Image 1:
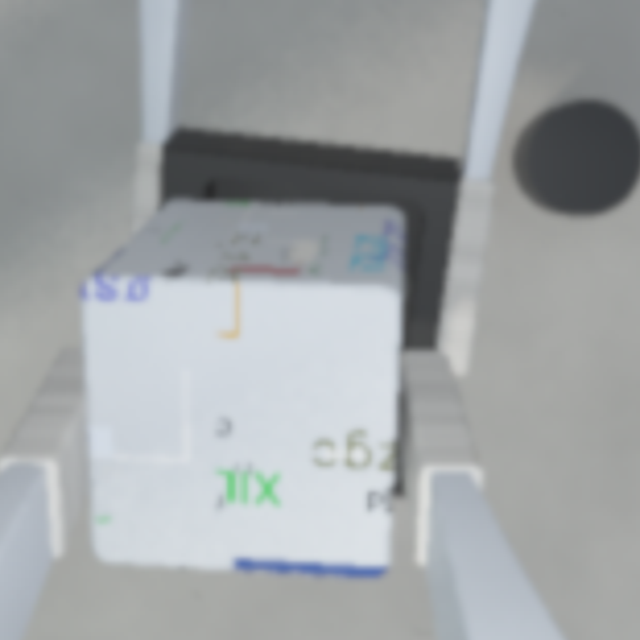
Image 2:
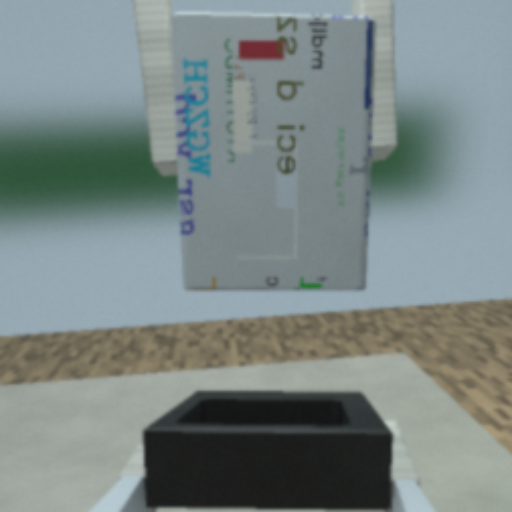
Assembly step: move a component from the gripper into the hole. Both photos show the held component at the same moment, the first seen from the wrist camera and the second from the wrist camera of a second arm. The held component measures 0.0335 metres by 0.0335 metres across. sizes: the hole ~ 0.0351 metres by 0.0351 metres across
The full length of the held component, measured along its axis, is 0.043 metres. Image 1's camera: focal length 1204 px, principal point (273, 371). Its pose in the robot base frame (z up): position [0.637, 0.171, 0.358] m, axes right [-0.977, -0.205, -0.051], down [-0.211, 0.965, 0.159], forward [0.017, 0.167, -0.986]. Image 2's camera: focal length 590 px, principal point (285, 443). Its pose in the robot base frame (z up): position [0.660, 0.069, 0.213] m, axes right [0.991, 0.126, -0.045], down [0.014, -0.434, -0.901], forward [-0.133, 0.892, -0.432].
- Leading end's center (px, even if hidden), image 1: (280, 321)
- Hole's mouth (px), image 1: (304, 293)
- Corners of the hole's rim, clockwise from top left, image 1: (204, 174), (427, 200), (398, 404), (191, 378)
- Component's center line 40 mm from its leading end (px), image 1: (242, 423)
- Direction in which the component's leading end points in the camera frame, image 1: [0.11, -0.32, 0.94]
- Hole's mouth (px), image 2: (267, 410)
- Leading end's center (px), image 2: (272, 288)
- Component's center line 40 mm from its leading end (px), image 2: (271, 69)
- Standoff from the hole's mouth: 26.3 mm
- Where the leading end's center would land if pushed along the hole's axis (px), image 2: (272, 413)
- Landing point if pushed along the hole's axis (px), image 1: (298, 266)

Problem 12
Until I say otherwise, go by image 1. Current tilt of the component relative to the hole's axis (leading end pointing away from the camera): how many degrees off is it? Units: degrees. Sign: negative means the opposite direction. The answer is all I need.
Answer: +3.5

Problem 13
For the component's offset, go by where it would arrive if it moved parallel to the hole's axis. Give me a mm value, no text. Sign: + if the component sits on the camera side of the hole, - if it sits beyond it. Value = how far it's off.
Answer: 4.1

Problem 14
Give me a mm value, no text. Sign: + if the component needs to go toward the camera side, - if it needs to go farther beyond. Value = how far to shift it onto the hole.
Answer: -4.1

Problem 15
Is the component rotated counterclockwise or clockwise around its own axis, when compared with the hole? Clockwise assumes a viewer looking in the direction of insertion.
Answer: Counterclockwise

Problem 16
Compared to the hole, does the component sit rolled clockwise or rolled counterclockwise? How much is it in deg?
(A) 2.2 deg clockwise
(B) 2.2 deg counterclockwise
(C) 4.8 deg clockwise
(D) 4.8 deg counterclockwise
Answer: D
